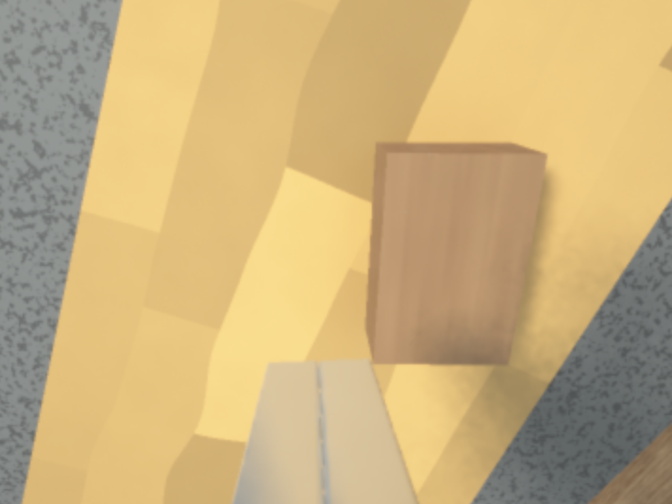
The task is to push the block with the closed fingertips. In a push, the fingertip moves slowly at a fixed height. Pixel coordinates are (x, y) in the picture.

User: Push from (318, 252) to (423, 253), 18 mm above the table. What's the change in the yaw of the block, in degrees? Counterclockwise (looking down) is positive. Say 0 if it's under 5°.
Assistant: 0
